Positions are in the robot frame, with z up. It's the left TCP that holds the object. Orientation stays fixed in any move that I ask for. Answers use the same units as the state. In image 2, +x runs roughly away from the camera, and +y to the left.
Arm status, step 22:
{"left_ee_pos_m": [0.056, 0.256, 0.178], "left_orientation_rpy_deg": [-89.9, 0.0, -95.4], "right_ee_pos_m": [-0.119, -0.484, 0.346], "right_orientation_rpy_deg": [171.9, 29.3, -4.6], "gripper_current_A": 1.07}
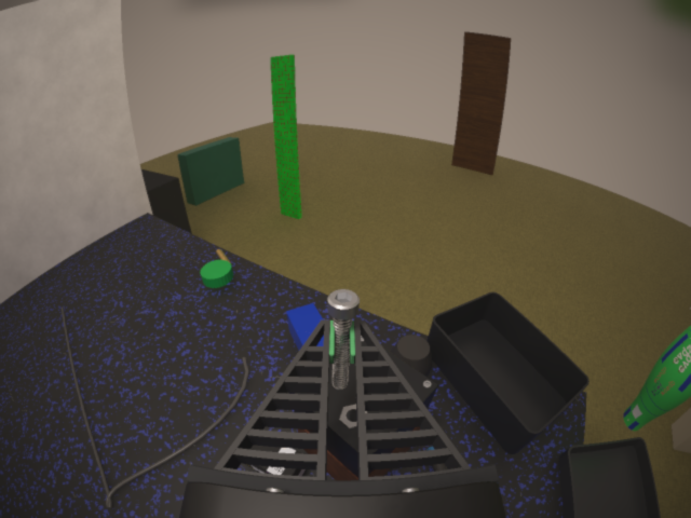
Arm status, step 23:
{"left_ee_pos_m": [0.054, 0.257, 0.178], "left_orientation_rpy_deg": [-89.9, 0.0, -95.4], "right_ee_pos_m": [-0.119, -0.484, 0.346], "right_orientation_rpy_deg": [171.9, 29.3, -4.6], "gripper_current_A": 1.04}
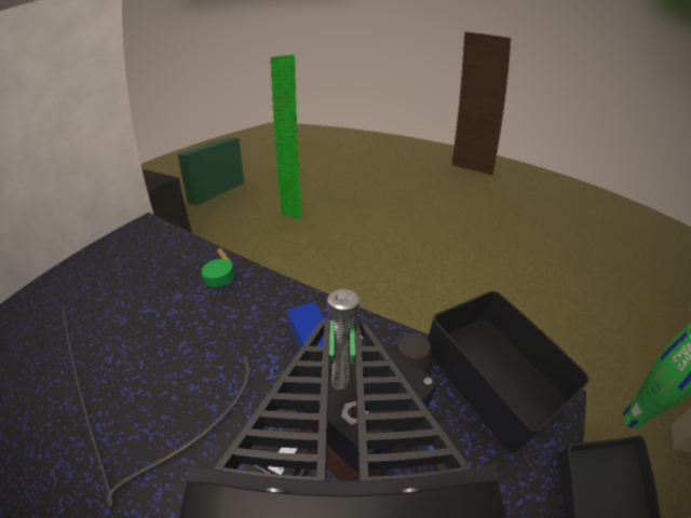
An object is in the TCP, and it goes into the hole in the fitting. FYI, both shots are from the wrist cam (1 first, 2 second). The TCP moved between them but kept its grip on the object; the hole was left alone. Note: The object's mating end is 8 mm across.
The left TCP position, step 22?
[0.056, 0.256, 0.178]
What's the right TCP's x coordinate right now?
-0.119
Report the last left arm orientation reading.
[-89.9, 0.0, -95.4]
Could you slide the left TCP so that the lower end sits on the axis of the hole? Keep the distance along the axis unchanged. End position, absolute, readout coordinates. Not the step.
[0.050, 0.249, 0.178]
